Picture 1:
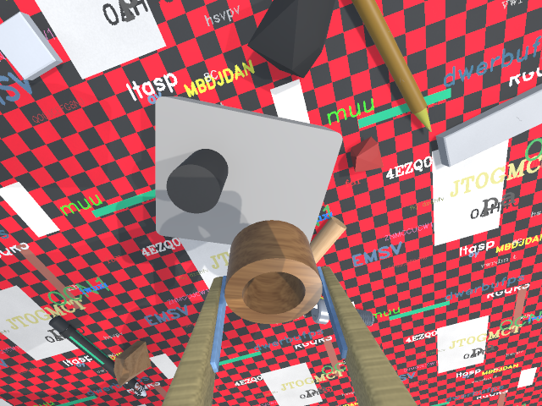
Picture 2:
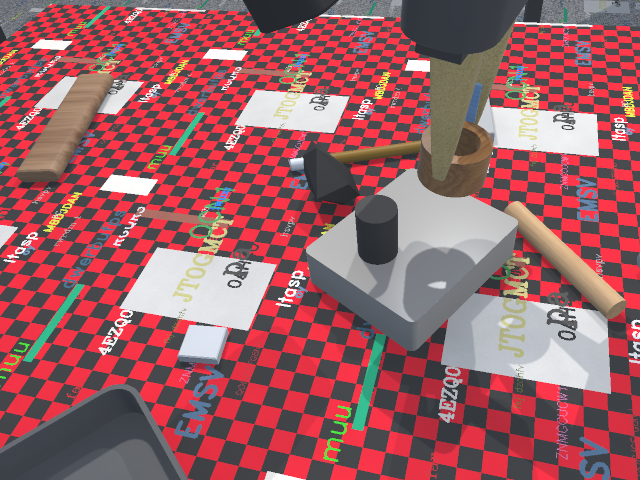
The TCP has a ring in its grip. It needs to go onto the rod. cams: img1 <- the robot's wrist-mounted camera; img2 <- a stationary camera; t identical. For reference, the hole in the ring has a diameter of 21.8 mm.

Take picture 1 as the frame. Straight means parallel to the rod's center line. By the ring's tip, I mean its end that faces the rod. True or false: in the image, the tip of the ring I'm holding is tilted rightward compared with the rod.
False
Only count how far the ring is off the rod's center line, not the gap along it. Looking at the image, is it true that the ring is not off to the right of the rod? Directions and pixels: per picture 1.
No
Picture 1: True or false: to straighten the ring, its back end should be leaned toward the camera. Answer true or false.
true
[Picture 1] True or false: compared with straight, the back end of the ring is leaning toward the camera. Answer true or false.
false
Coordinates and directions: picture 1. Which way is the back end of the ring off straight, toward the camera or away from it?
Away from the camera, by 5°.
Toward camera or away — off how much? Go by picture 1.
18 mm away from the camera.
